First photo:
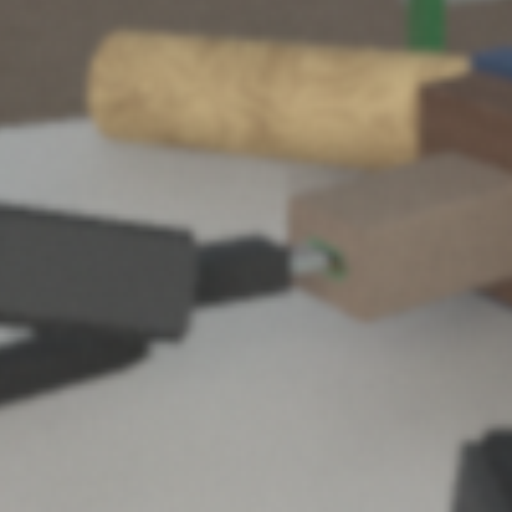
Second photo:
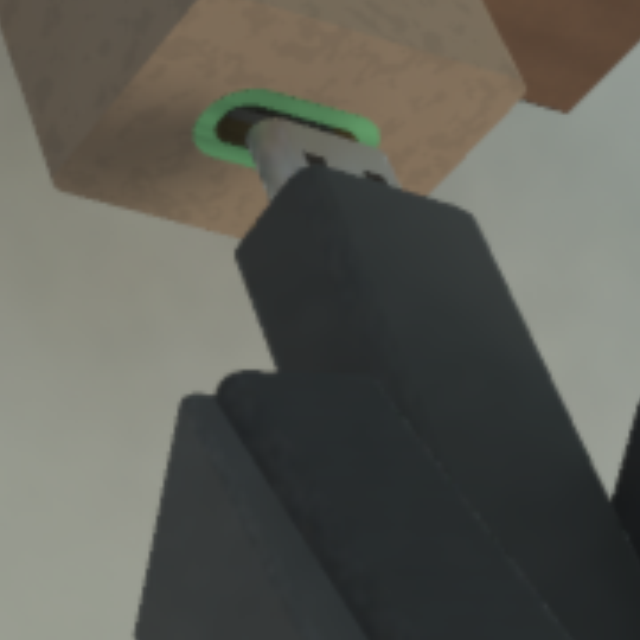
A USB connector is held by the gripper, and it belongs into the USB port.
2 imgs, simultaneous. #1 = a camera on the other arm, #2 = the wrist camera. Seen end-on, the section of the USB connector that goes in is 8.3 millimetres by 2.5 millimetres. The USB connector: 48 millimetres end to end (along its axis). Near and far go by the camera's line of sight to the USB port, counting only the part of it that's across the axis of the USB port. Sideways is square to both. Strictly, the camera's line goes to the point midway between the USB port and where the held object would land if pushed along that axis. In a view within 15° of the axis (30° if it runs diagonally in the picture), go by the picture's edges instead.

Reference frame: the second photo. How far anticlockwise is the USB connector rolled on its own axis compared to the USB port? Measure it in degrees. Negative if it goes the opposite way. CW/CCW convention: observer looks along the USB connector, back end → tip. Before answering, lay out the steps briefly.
Across its tip, its midline runs from [302, 164] to [328, 130]
Matched to the USB port, that would run from [302, 164] to [329, 131]
So it's rolled about 2° anticlockwise
Answer: 2

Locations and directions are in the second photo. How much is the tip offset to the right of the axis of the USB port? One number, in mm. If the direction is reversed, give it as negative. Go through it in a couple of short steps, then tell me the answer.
Tip at [315, 147], USB port at [286, 136]
Gap along the axis ≈ 2.0 mm
Pushed straight in, it lands at [304, 122]
Its miss has a component of 22.2 px to the right
Scale that way ≈ 19.46 px/mm
Offset = 22.2 / 19.46 = 1.1 mm
Answer: 1.1

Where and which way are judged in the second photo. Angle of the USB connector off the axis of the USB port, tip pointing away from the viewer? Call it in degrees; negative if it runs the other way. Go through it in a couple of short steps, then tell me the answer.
If it were straight, the USB connector would be seen about 50° from end-on
It's seen about 43° from end-on
Its back end leans 50 - 43 = 7° toward the viewer, so its tip points away from the viewer
Answer: 7

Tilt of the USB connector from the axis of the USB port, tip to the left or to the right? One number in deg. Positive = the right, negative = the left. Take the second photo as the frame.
0

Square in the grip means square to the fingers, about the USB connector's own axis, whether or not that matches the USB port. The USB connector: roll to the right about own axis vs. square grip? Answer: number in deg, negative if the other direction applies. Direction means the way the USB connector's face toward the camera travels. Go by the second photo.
17

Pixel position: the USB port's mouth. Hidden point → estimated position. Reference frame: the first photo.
[325, 259]

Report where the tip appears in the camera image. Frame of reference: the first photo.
[316, 255]

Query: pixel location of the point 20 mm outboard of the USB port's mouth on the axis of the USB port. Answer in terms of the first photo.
[216, 292]

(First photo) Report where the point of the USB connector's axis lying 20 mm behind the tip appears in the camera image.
[199, 275]

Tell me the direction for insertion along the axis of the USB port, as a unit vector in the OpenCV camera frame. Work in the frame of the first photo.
[0.87, -0.27, 0.40]

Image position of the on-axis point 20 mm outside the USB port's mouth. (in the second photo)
[406, 418]

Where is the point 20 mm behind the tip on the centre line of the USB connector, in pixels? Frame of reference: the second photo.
[425, 407]

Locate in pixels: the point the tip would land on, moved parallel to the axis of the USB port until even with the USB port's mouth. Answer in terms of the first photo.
[326, 252]

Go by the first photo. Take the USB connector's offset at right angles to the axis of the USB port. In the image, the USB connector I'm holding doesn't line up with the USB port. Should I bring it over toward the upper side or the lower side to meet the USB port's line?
lower

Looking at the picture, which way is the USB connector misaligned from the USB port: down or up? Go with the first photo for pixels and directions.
Up
